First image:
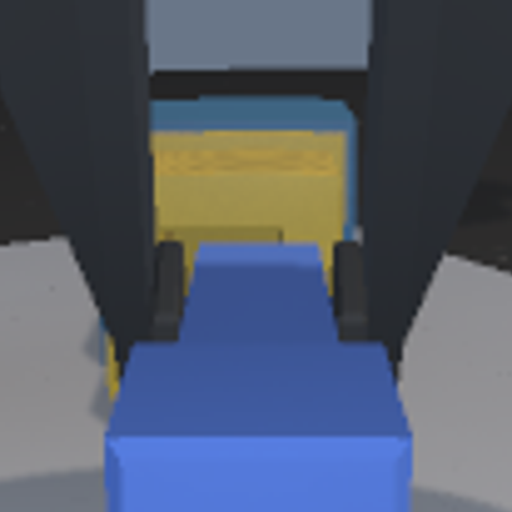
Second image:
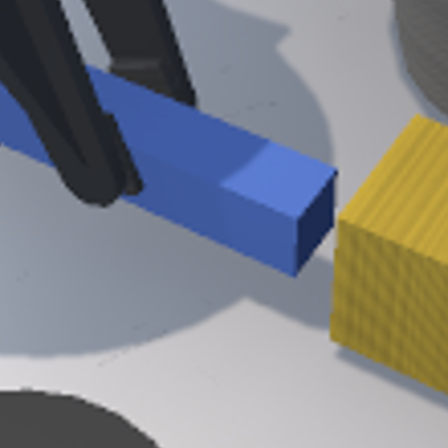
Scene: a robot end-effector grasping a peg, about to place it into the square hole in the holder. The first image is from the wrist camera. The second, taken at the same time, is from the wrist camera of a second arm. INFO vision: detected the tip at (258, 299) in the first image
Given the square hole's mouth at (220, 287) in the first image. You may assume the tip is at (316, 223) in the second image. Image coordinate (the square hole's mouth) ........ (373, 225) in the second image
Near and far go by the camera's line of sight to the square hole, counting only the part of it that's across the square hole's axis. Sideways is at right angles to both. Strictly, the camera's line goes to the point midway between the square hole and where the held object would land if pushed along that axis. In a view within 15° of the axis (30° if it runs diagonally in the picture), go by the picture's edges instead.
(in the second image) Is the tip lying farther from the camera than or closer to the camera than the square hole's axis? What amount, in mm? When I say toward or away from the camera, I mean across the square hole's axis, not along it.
2.8 mm closer
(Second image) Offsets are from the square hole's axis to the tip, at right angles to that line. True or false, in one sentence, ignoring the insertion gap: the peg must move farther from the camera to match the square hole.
True, it must move farther from the camera.
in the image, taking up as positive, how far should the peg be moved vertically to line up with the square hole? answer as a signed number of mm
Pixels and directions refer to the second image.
+3.1 mm
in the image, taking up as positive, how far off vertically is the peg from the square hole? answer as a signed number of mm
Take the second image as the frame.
-3.1 mm
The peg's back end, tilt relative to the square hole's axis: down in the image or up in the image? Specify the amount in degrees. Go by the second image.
0°
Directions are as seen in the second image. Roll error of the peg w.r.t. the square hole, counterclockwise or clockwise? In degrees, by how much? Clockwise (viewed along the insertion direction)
0°
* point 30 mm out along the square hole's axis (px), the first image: (214, 347)
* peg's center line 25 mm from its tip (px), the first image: (258, 352)
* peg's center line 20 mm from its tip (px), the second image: (206, 175)
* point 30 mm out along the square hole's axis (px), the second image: (208, 155)
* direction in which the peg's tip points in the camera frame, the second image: [0.88, 0.29, -0.38]
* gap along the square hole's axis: 7.7 mm
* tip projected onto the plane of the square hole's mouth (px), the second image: (360, 242)
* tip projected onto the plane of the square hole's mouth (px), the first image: (258, 286)
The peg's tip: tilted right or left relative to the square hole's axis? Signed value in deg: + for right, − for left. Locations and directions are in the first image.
0
